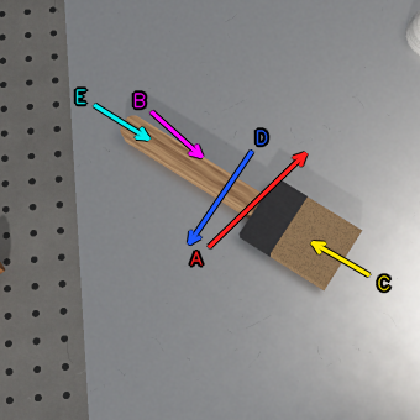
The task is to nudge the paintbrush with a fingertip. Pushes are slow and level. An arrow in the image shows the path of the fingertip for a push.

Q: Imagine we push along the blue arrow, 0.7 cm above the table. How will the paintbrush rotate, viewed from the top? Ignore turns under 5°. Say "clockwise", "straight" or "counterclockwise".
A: counterclockwise
